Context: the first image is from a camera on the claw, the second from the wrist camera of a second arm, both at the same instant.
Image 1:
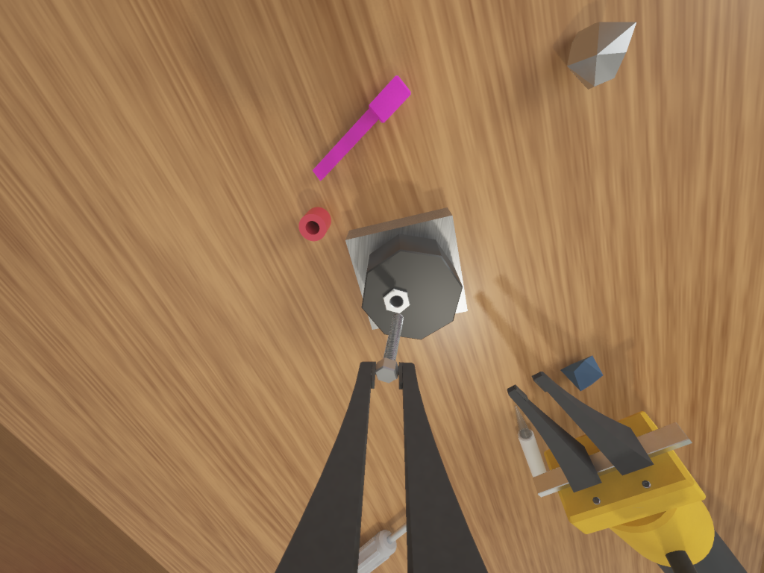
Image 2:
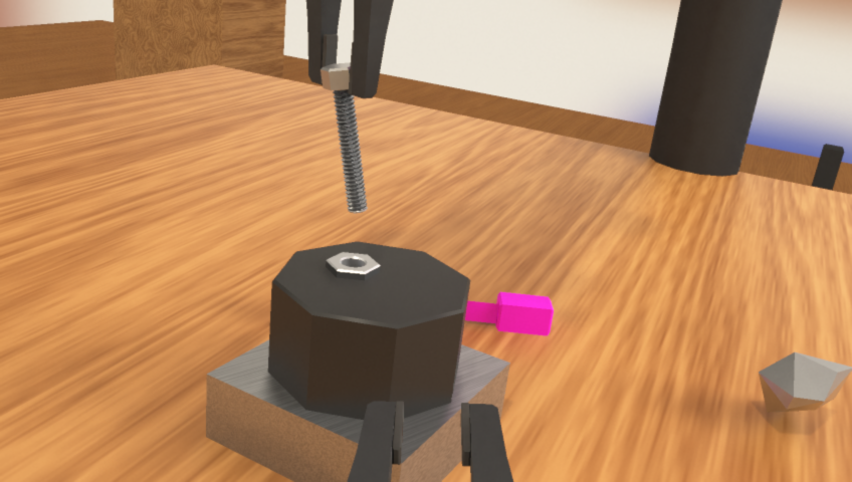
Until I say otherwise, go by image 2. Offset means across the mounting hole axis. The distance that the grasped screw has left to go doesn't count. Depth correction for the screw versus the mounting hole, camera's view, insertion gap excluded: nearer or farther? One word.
farther

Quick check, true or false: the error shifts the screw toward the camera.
True

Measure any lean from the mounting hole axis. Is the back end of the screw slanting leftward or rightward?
It slants leftward.

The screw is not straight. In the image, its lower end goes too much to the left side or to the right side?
right
